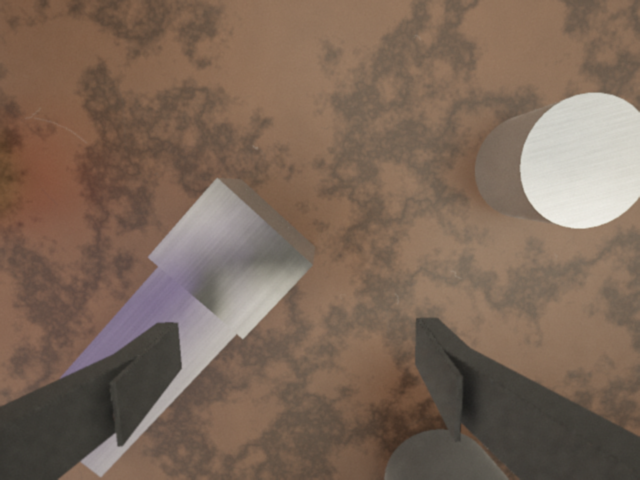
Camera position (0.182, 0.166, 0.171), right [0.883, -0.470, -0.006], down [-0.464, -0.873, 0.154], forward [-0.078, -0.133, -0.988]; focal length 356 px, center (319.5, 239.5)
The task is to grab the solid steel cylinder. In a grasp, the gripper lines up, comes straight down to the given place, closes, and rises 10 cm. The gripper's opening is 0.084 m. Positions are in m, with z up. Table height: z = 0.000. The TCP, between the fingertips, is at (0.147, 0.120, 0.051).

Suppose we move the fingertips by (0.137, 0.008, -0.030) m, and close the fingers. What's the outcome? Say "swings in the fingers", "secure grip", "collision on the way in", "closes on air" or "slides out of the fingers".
secure grip
